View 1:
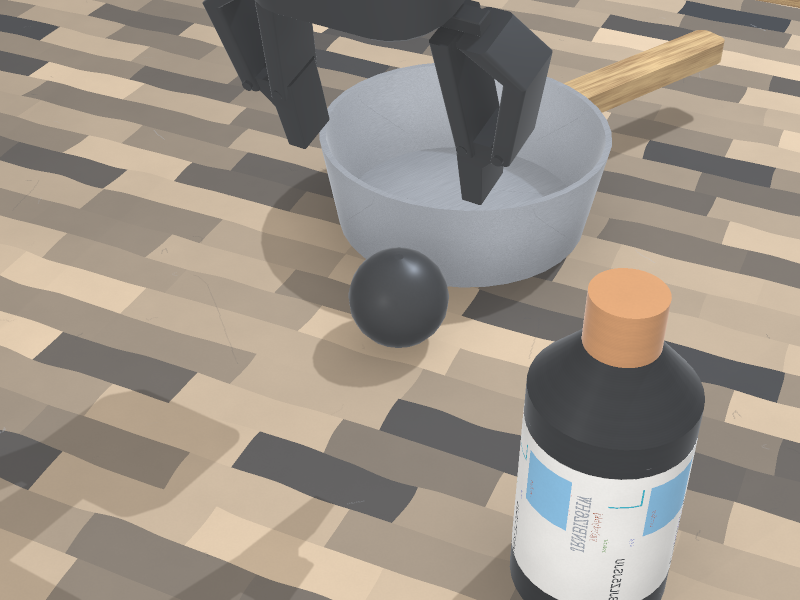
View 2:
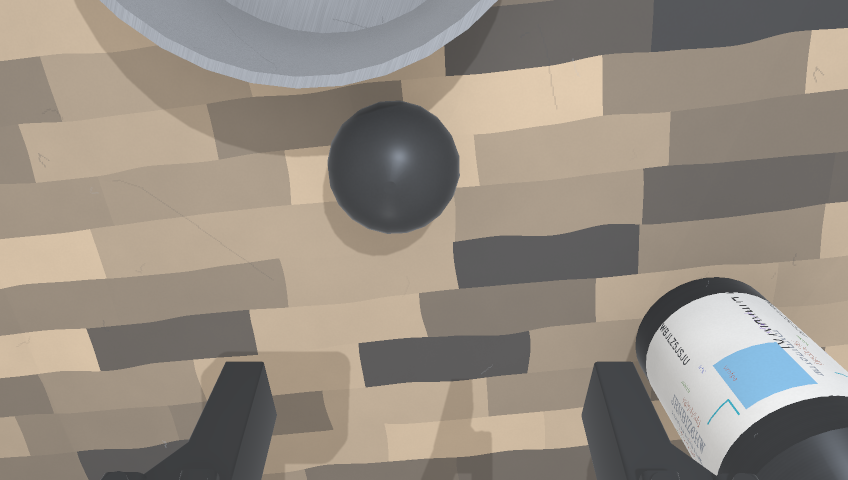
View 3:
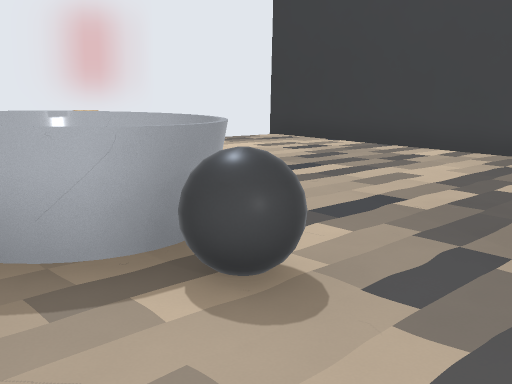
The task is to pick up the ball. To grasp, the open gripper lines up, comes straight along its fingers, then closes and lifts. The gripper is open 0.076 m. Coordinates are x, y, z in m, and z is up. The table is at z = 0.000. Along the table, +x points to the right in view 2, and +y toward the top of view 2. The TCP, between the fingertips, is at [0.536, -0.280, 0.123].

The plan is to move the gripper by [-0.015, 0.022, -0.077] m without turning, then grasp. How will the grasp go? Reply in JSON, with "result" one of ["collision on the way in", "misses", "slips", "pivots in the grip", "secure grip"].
{"result": "slips"}

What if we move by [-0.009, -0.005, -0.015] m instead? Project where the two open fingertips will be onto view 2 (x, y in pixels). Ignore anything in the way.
[252, 370] and [537, 370]

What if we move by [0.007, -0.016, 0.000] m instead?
[304, 441] and [609, 442]

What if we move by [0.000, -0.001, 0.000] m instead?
[271, 394] and [586, 394]
